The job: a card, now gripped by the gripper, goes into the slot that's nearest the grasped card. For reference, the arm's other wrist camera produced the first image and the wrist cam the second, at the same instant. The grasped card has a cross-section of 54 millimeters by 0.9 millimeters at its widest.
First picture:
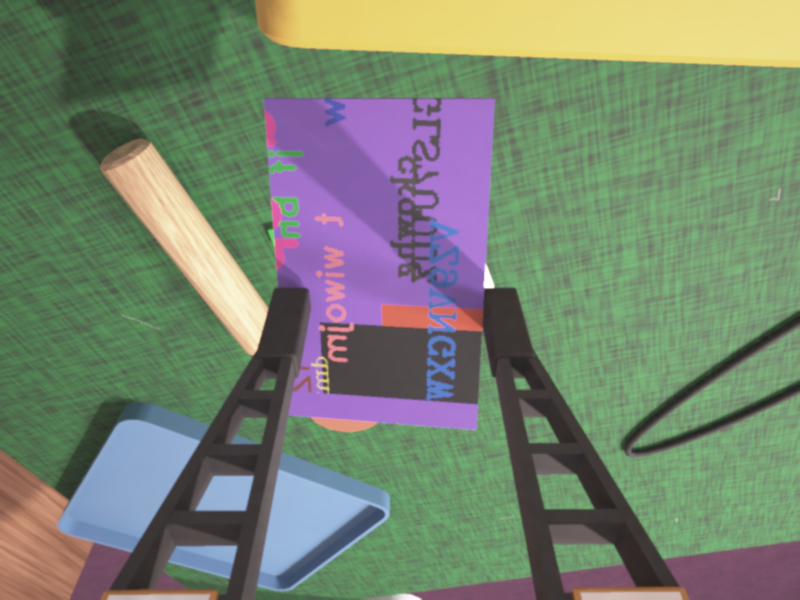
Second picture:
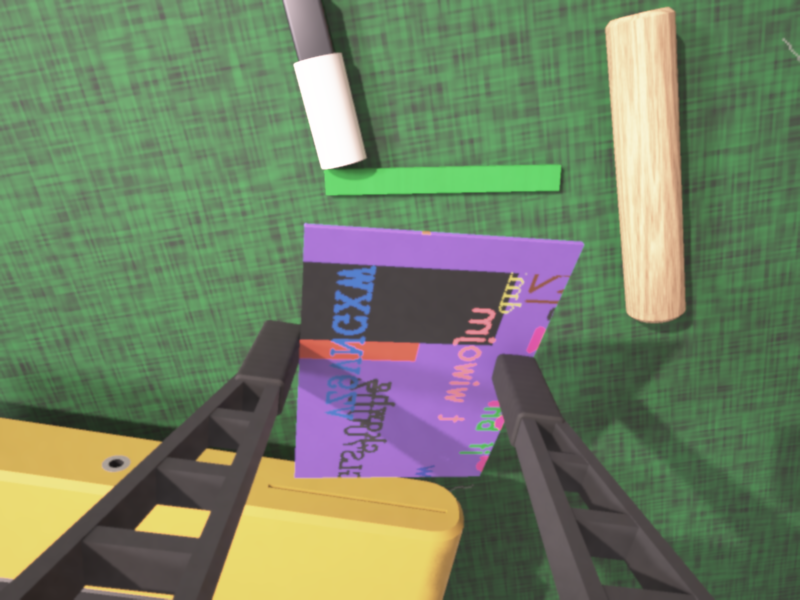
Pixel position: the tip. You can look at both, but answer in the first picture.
x=376, y=98
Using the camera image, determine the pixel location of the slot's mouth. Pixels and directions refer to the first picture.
x=409, y=39
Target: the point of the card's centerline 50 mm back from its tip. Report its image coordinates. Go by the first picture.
x=378, y=301
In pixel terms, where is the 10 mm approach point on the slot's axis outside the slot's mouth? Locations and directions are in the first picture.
x=407, y=84
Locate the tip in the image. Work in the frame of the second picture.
x=389, y=476
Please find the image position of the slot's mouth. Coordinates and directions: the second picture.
x=358, y=498
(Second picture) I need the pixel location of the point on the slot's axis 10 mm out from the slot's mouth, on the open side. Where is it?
x=364, y=471
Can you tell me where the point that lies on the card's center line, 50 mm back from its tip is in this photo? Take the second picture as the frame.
x=418, y=361
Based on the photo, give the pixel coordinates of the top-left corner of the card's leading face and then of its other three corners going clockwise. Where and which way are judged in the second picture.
x=299, y=475, x=474, y=473, x=474, y=476, x=299, y=478
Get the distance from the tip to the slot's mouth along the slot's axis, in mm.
12.2 mm
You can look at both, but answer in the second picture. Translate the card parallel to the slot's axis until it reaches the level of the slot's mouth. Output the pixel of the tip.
x=381, y=509
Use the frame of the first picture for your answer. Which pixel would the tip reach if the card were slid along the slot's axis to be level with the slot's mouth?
x=376, y=41
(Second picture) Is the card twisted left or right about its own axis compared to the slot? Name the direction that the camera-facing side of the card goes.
right
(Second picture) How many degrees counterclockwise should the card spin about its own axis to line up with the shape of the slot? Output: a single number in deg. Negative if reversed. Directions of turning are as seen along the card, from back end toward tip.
-8
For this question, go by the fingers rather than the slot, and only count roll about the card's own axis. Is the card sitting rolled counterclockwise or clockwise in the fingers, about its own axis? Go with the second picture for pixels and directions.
counterclockwise
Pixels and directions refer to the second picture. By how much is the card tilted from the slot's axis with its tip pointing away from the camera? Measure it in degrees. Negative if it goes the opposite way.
21
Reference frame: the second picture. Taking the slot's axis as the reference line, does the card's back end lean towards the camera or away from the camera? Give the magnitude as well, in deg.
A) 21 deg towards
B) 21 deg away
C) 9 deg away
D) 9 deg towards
A
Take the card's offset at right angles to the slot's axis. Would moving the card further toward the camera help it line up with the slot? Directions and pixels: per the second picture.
No
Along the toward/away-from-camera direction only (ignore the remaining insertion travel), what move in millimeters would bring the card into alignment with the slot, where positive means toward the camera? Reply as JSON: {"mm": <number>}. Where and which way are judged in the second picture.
{"mm": -2.3}
